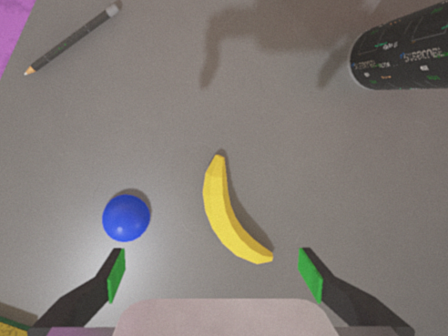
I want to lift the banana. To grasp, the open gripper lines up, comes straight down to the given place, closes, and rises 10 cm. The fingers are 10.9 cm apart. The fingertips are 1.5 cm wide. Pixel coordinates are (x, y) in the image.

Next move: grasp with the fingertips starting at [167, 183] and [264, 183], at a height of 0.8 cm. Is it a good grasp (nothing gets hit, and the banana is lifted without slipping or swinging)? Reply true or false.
true
